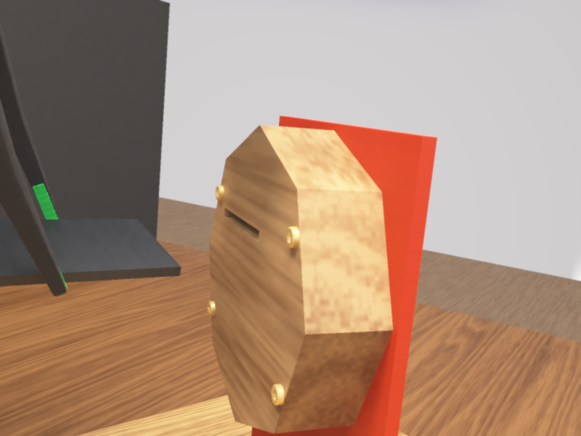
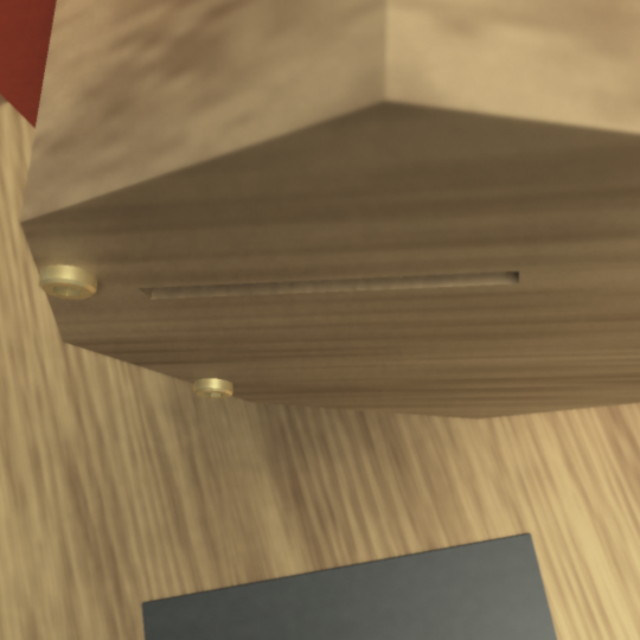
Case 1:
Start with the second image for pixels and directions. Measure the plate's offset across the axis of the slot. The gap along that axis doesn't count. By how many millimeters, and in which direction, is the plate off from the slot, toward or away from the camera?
8.6 mm away from the camera
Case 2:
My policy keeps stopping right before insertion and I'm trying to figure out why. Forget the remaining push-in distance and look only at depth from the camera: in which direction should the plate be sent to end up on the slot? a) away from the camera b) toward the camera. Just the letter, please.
b
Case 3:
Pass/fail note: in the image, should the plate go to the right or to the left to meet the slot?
To the left
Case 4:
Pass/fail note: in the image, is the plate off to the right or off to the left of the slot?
Off to the right
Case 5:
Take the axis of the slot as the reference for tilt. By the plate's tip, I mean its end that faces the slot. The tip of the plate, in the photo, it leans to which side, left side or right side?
left
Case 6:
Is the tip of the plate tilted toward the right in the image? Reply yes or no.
no
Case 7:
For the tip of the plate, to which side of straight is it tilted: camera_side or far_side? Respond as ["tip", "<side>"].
["tip", "far_side"]
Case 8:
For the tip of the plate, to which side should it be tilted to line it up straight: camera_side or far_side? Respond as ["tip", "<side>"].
["tip", "camera_side"]
